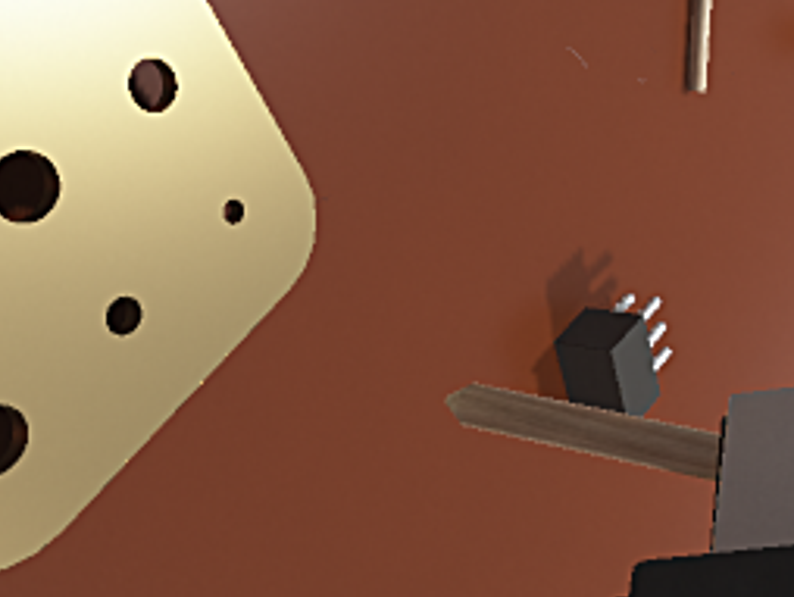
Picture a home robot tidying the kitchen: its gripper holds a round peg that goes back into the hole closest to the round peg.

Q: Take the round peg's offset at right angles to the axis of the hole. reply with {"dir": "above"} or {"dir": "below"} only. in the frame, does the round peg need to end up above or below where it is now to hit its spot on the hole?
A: {"dir": "above"}
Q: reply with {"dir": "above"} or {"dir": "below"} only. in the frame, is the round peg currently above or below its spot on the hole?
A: {"dir": "below"}
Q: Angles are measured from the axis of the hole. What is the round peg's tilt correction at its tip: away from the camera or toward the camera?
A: The tip needs 2° away from the camera.
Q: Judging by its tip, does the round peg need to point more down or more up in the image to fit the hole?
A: down
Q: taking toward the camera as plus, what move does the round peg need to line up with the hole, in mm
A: -2.4 mm
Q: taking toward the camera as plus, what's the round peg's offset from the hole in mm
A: +2.4 mm
